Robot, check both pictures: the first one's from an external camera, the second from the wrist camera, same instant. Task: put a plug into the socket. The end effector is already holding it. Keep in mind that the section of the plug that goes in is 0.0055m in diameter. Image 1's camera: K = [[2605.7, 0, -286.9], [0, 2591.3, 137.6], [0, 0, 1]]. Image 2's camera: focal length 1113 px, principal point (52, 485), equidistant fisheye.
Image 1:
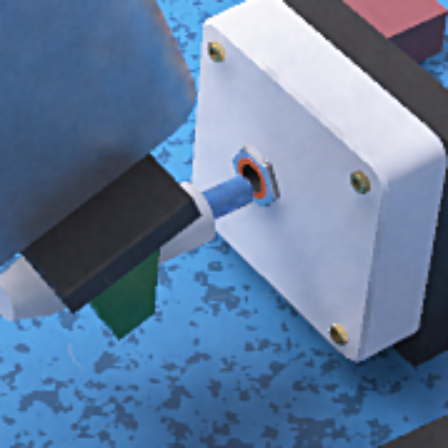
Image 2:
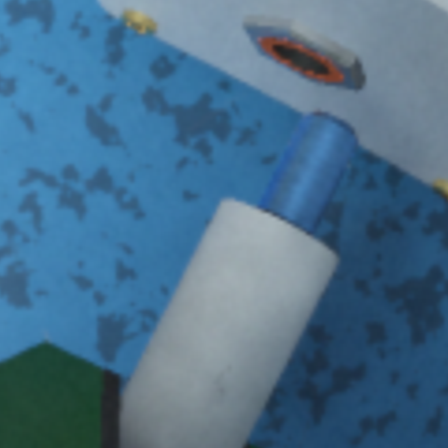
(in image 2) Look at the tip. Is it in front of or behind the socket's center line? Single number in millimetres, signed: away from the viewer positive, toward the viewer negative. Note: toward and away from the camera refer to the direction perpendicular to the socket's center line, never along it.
-2.7

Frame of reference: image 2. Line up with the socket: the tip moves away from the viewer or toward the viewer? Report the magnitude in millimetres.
Away, 2.7 mm
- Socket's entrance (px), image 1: (252, 178)
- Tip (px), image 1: (247, 187)
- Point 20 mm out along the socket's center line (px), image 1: (161, 223)
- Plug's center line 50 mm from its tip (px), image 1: (8, 298)
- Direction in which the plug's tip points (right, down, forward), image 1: [0.88, -0.38, 0.29]
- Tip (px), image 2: (334, 121)
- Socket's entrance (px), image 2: (301, 60)
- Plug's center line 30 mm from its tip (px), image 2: (180, 423)
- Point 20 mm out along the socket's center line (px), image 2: (209, 254)
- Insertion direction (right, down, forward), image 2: [0.42, -0.89, -0.16]
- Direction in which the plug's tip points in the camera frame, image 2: [0.45, -0.88, -0.16]
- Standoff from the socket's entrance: 4.6 mm
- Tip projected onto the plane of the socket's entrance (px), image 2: (355, 76)
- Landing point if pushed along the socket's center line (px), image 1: (268, 177)
